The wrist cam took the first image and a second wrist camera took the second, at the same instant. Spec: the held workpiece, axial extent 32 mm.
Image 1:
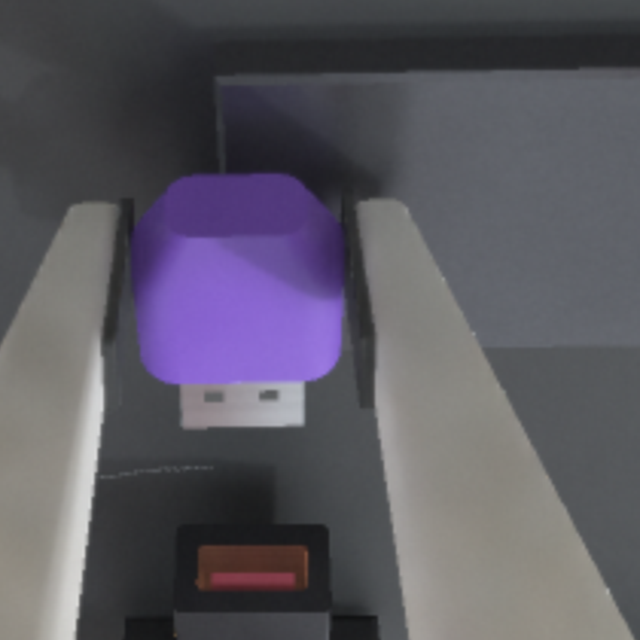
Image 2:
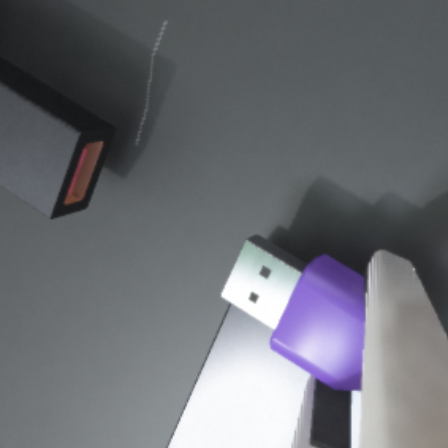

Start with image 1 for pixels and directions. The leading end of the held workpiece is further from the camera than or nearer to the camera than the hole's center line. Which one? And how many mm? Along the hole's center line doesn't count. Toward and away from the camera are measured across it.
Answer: 0.0 mm
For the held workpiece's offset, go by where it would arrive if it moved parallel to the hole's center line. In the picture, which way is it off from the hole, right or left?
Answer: left
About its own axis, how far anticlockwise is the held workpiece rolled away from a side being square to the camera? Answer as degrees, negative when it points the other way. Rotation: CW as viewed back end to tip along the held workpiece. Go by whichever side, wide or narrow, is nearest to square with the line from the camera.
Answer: -1
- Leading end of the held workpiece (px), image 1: (242, 407)
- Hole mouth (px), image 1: (252, 567)
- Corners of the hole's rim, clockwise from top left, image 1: (198, 545), (306, 545), (308, 589), (197, 589)
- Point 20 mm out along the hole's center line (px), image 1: (252, 479)
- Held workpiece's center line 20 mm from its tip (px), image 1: (238, 287)
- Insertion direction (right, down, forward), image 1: [0.00, 0.73, 0.68]
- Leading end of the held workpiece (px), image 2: (238, 264)
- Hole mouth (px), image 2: (83, 172)
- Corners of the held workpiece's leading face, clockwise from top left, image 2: (244, 238), (256, 232), (231, 288), (219, 296)
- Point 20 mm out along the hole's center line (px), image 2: (171, 228)
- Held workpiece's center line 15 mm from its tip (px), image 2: (310, 308)
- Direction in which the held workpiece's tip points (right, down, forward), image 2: [-0.85, -0.49, 0.18]
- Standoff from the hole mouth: 34.1 mm
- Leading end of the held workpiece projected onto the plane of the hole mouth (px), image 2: (85, 168)
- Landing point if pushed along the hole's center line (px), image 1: (243, 567)
